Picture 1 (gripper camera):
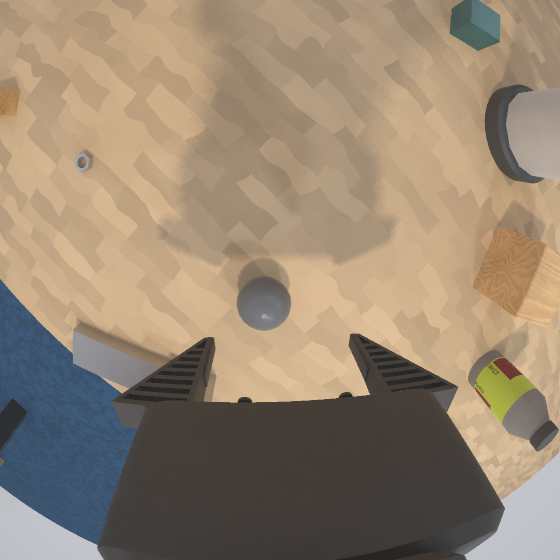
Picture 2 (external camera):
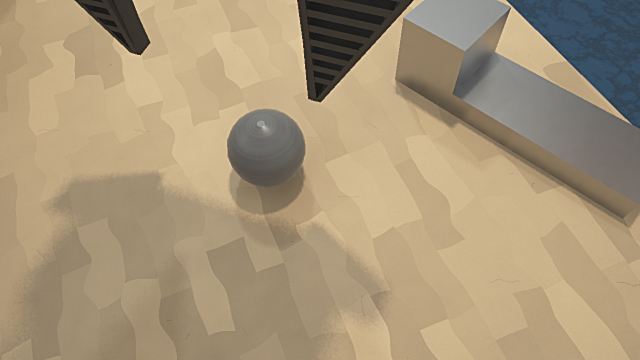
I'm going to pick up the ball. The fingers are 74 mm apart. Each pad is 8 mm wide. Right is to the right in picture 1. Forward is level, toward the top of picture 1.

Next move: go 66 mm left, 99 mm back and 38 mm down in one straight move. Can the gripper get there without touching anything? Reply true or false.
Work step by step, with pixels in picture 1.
Path of the gripper's tip: [283, 342] to [202, 413]
Height above the table: 70 mm to 32 mm
After 83 mm, a finger hits the stepped steel block at [172, 398].
Answer: false
